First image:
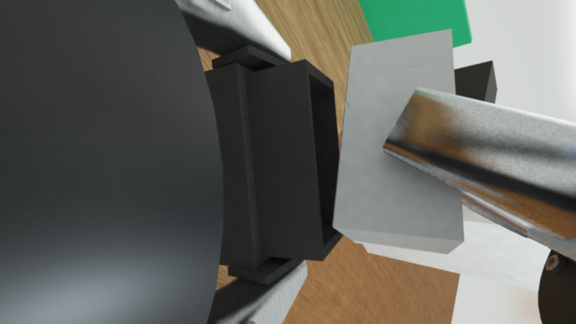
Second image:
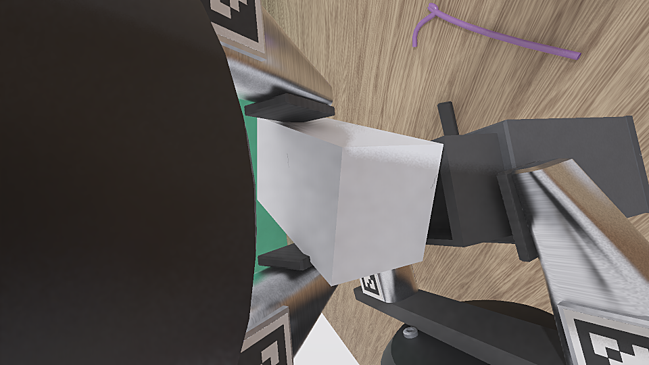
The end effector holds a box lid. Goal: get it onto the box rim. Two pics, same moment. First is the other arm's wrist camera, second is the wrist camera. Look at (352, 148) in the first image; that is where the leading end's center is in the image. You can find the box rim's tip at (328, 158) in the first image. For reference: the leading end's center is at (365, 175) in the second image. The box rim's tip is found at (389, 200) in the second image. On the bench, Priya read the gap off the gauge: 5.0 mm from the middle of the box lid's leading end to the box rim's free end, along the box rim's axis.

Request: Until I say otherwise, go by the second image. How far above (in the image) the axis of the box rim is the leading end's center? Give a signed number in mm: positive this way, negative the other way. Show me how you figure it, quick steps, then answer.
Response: Leading end at (365, 175), box rim at (389, 200)
Gap along the axis ≈ 5.0 mm
Pushed straight on, it lands at (380, 173)
Its miss has a component of 27.2 px up in the image
Scale that way ≈ 3.4 px/mm
Offset = 27.2 / 3.4 = 8.0 mm
=> 8.0
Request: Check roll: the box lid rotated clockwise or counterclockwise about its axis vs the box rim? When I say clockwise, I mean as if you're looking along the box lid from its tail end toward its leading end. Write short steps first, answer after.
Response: Across its leading end, its midline runs from (361, 218) to (371, 127)
Matched to the box rim, that would run from (373, 222) to (358, 129)
So it's rolled about 25° clockwise
=> clockwise
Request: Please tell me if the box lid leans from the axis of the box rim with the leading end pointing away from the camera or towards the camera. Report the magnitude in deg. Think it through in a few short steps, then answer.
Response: If it were straight, the box lid would be seen about 59° from end-on
It's seen about 54° from end-on
Its tail end leans 59 - 54 = 5° towards the camera, so its leading end points away from the camera
=> away, 5°
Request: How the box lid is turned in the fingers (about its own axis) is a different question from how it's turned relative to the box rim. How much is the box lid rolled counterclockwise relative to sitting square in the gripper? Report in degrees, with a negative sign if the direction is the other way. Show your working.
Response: Across its leading end, its midline runs from (361, 218) to (371, 127)
Square in the fingers, that would run from (370, 222) to (361, 128)
So it's rolled about 18° clockwise
=> -18
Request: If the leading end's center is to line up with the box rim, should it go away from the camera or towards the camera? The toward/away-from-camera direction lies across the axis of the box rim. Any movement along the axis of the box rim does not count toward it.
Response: towards
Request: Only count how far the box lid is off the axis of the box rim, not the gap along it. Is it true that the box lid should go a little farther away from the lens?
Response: No
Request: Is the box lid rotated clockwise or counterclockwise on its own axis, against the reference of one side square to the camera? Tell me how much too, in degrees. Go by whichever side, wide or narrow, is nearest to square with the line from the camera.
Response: clockwise, 18°
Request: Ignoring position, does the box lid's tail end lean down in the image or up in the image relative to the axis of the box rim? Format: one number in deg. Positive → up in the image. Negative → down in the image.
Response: 1
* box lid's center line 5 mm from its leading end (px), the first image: (369, 147)
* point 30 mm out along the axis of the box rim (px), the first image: (454, 148)
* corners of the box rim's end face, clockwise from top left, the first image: (305, 58), (333, 81), (346, 232), (322, 261)
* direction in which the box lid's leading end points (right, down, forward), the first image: [-0.91, 0.00, 0.42]
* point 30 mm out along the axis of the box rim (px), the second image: (290, 214)
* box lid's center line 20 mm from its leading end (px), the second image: (303, 180)
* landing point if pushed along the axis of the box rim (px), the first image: (335, 149)
